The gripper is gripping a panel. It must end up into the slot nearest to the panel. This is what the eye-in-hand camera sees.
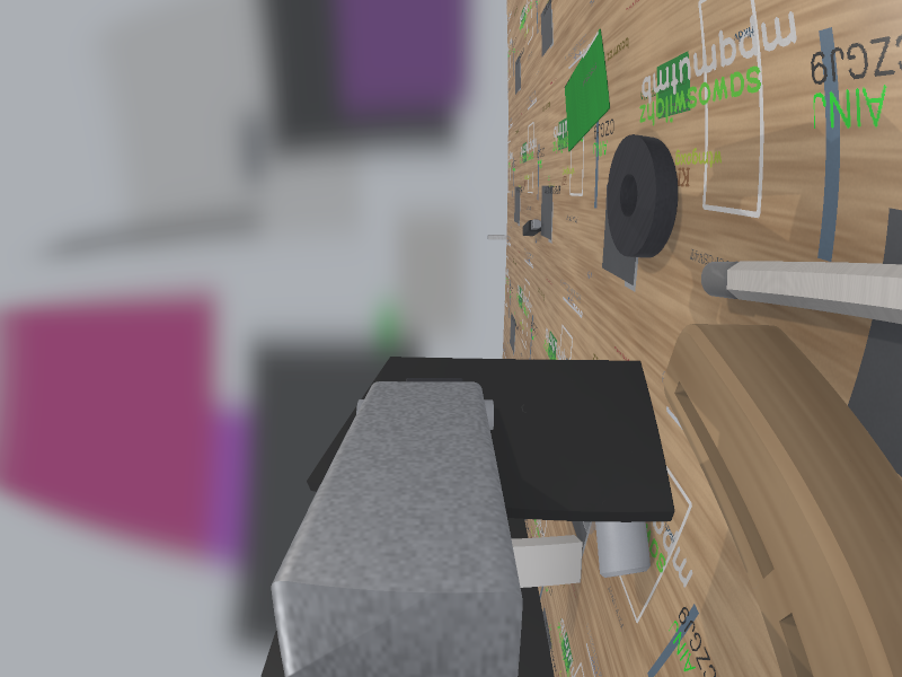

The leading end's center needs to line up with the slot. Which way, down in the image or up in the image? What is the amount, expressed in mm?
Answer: 10.5 mm down
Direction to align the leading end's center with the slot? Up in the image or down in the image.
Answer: Down
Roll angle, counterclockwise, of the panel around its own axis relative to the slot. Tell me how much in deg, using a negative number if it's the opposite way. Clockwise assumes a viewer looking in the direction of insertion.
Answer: +6
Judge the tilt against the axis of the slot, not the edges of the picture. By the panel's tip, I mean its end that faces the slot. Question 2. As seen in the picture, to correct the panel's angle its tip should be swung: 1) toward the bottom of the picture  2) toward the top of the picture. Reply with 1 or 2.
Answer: 2
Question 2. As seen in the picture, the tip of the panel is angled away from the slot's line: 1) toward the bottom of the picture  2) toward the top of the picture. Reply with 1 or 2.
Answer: 1
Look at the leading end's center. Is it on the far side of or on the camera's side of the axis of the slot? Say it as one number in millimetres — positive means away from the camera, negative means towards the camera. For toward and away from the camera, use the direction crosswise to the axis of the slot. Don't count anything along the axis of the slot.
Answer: +8.6
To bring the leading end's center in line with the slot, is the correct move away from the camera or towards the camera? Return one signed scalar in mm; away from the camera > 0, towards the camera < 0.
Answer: -8.6
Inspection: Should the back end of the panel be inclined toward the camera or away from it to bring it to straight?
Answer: The back end should be inclined 14° toward the camera.
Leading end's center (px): (655, 425)
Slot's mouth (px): (720, 467)
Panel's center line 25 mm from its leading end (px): (545, 424)
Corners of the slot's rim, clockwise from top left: (679, 381), (774, 568), (763, 578), (674, 393)
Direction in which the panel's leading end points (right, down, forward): [0.97, 0.01, -0.26]
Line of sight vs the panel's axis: 77 degrees
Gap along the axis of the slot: 11.2 mm
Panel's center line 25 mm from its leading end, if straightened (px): (547, 431)
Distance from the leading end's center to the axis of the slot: 13.5 mm
